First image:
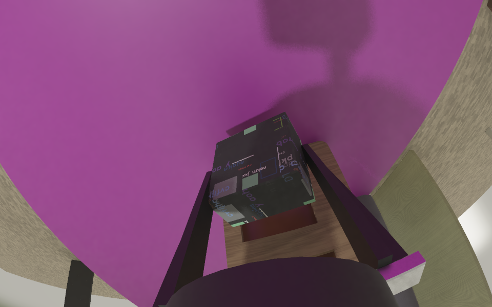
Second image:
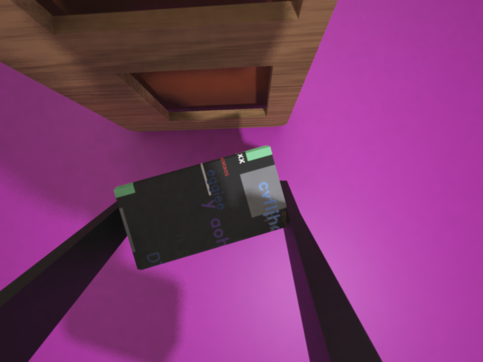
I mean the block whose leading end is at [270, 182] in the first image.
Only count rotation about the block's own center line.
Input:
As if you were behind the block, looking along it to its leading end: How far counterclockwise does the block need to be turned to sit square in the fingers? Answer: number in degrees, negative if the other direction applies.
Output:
+7
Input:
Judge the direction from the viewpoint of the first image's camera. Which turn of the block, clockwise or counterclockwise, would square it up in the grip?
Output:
counterclockwise
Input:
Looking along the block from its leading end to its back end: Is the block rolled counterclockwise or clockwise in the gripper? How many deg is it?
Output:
7 degrees counterclockwise
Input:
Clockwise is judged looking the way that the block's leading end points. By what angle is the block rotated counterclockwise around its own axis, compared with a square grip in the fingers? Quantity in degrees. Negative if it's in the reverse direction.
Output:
-7
